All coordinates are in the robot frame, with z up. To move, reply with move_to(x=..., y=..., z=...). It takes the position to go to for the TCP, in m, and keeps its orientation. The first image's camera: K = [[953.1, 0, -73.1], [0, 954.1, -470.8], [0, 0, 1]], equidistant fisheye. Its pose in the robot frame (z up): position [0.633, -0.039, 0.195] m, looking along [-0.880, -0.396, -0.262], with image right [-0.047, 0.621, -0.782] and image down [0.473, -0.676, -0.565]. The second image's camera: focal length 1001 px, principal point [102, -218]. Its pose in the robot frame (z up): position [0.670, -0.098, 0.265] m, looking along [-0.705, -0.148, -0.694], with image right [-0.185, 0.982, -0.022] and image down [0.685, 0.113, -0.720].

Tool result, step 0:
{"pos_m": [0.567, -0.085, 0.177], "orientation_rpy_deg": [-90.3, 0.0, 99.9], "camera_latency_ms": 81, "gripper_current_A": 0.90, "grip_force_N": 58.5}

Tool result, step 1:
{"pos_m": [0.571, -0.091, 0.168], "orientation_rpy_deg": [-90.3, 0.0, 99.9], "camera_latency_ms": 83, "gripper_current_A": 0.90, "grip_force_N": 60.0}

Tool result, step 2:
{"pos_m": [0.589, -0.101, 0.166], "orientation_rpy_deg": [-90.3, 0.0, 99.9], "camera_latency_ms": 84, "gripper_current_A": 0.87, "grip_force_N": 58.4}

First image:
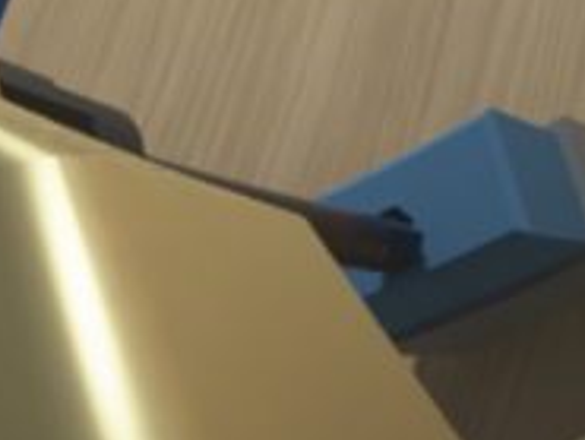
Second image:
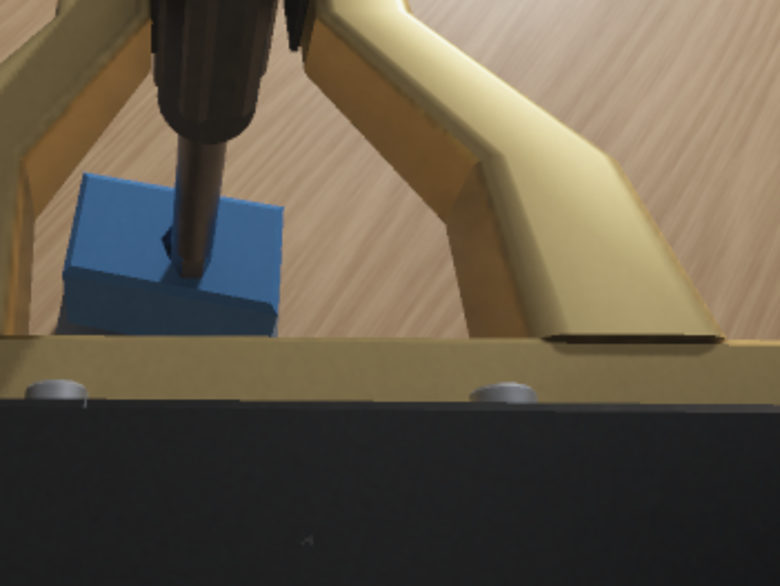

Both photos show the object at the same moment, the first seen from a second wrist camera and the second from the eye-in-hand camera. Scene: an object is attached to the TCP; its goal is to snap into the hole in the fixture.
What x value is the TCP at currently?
0.589 m

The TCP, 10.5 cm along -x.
move_to(x=0.484, y=-0.101, z=0.166)

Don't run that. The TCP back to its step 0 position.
move_to(x=0.567, y=-0.085, z=0.177)

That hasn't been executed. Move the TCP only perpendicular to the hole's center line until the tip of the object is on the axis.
move_to(x=0.585, y=-0.103, z=0.166)
